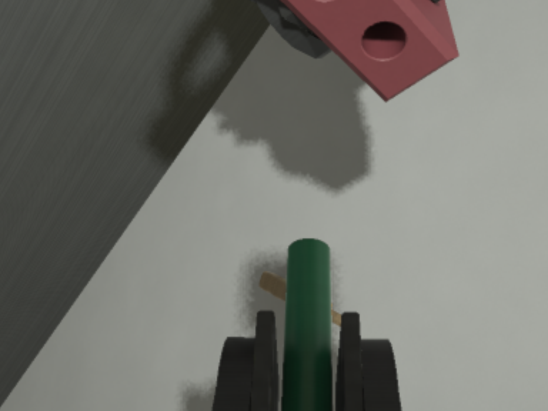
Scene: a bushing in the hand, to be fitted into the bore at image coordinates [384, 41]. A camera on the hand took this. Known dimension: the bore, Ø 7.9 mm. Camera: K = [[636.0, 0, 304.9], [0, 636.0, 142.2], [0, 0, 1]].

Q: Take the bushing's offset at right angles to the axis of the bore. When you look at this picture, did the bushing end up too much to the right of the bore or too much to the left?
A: left
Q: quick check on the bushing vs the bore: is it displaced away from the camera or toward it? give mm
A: away from the camera, 21.5 mm
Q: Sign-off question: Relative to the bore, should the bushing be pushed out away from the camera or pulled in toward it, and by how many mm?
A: In toward the camera, 21.5 mm
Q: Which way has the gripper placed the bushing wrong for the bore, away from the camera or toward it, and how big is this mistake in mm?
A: Away from the camera, 21.5 mm.
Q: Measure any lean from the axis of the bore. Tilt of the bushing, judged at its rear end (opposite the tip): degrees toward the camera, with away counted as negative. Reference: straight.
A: -3°
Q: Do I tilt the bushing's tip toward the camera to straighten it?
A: No.
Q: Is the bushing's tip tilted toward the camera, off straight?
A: Yes.
